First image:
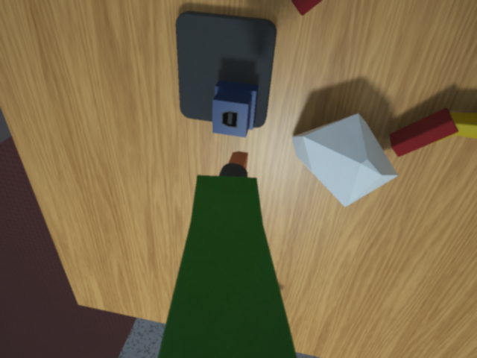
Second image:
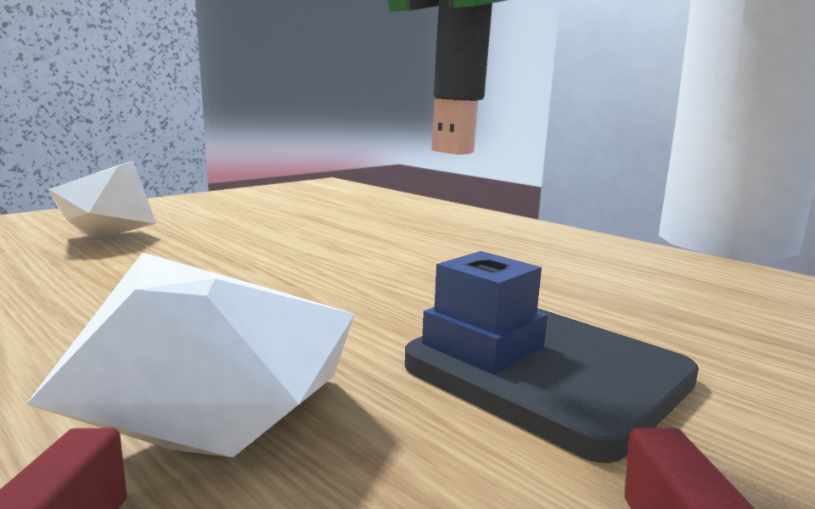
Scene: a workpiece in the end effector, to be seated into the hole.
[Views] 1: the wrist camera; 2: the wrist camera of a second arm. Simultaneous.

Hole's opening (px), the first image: [229, 119]
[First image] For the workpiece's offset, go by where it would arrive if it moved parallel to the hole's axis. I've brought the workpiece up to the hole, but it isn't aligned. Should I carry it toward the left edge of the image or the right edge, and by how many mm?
The left edge, 12 mm
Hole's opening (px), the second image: [489, 265]
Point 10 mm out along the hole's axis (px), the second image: [492, 227]
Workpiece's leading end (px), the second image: [454, 152]
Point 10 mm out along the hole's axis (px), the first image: [225, 128]
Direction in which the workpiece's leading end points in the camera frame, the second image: [-0.05, 0.96, 0.29]
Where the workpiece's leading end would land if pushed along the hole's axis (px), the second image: [448, 270]
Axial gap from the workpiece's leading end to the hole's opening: 29 mm
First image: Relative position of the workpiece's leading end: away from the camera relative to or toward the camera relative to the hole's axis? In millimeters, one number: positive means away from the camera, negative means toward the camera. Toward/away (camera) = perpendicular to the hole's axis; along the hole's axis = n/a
1
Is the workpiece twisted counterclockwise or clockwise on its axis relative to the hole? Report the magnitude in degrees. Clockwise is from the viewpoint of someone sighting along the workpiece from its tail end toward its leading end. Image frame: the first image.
Clockwise, 1°
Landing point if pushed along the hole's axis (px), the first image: [249, 129]
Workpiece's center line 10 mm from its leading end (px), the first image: [235, 170]
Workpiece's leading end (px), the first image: [240, 158]
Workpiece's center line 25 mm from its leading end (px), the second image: [463, 37]
